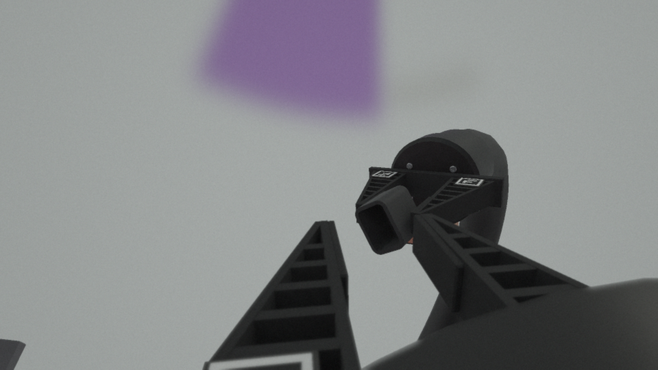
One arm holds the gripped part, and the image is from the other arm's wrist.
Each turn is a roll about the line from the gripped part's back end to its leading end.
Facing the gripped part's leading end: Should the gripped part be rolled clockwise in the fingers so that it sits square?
Yes
